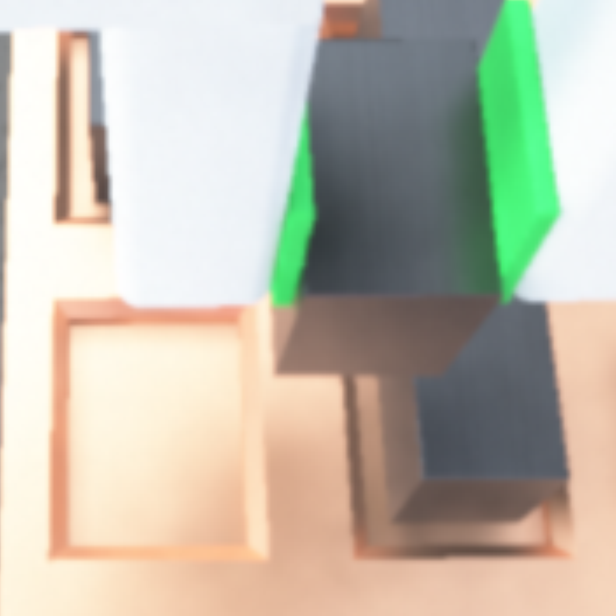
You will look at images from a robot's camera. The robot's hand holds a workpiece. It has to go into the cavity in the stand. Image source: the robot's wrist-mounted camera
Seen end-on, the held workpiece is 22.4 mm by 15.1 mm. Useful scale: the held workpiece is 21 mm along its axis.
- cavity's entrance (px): (155, 423)
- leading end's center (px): (348, 261)
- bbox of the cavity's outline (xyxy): [65, 310, 250, 543]
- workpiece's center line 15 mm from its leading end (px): (378, 195)
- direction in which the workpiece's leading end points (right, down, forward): [0.01, 0.35, 0.94]
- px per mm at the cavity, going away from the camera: 8.2
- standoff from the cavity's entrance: 37.5 mm
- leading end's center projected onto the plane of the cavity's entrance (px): (304, 386)
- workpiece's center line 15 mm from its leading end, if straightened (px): (374, 190)
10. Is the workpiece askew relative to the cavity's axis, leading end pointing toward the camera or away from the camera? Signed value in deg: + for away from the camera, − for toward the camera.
+1
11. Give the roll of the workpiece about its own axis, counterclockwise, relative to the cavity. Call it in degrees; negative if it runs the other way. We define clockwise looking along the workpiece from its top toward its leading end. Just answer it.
0
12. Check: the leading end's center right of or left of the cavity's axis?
right
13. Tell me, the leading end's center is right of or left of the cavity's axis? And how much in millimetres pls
right, 16.4 mm
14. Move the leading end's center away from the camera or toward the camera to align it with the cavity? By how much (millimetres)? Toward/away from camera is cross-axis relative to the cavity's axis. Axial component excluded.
toward, 8.2 mm
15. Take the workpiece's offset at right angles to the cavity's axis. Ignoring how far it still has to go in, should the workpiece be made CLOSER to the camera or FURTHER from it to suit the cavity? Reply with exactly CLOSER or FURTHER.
CLOSER
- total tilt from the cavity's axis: 2°
